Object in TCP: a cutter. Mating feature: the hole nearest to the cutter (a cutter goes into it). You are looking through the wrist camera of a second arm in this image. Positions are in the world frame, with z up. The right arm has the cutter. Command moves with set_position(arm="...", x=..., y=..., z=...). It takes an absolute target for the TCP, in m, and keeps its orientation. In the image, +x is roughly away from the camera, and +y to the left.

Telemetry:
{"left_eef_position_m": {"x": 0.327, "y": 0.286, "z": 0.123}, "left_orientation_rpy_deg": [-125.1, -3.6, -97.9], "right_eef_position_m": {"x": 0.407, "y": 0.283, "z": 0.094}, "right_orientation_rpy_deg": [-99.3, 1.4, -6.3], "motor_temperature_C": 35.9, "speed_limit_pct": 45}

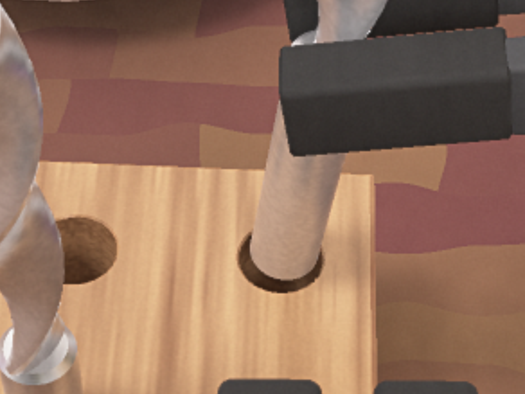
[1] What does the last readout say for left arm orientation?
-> [-125.1, -3.6, -97.9]
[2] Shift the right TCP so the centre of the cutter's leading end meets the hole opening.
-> set_position(arm="right", x=0.408, y=0.283, z=0.092)
